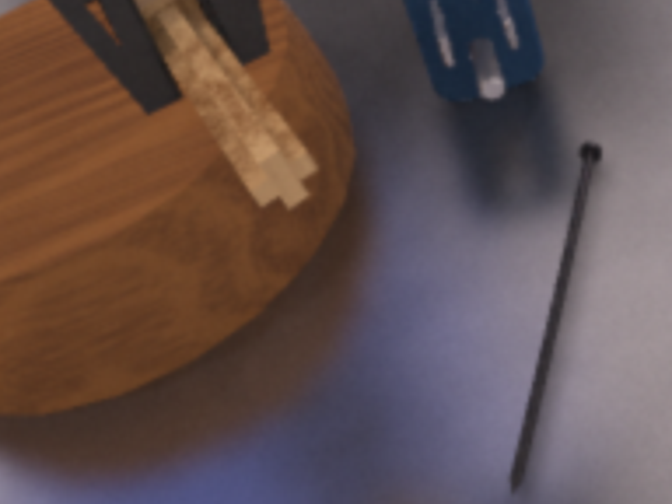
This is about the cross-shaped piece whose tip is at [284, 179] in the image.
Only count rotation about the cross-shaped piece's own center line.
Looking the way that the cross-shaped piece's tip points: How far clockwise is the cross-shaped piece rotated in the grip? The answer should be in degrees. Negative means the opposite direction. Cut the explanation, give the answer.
+7.7
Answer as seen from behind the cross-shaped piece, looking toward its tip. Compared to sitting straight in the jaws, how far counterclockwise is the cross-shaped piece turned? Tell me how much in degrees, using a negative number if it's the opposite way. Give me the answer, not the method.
-7.7
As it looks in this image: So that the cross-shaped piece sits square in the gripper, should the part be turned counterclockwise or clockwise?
Clockwise
